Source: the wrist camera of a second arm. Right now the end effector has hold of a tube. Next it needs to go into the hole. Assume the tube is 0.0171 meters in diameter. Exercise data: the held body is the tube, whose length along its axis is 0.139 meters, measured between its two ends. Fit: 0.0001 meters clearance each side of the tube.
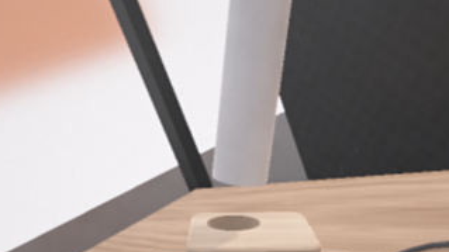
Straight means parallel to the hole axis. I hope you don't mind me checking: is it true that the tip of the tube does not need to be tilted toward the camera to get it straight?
No

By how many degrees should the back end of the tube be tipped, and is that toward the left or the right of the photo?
6°, toward the left.

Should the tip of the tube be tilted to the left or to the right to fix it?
The tip should be tilted to the right.

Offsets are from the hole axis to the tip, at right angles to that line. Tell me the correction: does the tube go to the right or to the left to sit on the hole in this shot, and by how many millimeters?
To the left, 2 millimeters

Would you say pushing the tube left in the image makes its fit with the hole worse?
No
